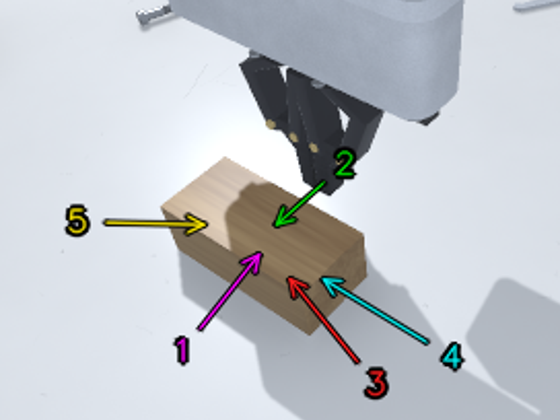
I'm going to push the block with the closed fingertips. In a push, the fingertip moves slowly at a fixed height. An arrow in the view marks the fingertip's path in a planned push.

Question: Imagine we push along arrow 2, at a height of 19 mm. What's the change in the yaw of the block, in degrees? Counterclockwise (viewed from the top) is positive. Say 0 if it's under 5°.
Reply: 0
